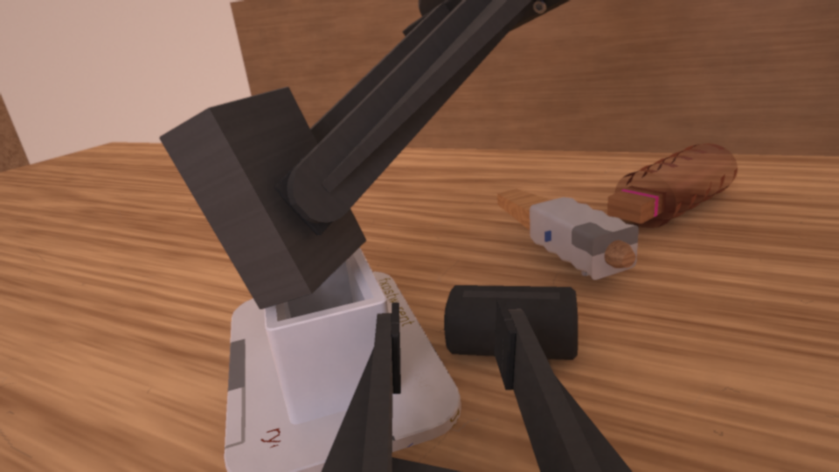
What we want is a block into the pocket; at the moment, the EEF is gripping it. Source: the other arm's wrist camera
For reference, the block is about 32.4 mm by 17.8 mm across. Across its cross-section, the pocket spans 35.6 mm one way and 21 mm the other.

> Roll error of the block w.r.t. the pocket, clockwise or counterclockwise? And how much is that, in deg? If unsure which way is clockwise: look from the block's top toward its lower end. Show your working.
Across its lower end, its midline runs from (293, 281) to (342, 264)
Matched to the pocket, that would run from (288, 288) to (346, 258)
So it's rolled about 36° clockwise
Final answer: Clockwise, 36 degrees
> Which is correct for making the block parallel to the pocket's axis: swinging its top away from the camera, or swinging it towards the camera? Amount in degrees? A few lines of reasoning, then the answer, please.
If it were straight, the block would be seen about 65° from end-on
It's seen about 77° from end-on
Its top leans 77 - 65 = 12° away from the camera, so its lower end points towards the camera
Final answer: Towards, 12 degrees
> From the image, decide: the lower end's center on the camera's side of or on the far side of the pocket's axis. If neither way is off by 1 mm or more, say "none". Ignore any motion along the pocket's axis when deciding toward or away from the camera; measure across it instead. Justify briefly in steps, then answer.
Lower end at (317, 273), pocket at (317, 277)
Gap along the axis ≈ 4.1 mm
Pushed straight in, it lands at (320, 286)
Its miss has a component of 9.4 px towards the camera
Scale that way ≈ 1.56 px/mm
Offset = 9.4 / 1.56 = 6.0 mm
Final answer: Camera's side
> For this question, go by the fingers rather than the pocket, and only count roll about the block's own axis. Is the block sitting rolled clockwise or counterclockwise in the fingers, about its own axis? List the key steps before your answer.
Across its lower end, its midline runs from (293, 281) to (342, 264)
Square in the fingers, that would run from (304, 273) to (331, 273)
So it's rolled about 28° counterclockwise
Final answer: Counterclockwise
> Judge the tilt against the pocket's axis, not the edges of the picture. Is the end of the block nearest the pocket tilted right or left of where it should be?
right
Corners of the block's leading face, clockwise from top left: (260, 310), (321, 256), (367, 240), (312, 294)
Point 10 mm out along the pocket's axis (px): (310, 245)
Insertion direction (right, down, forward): [0.11, 0.91, 0.39]
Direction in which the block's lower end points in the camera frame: [0.42, 0.88, 0.24]
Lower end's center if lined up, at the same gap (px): (314, 264)
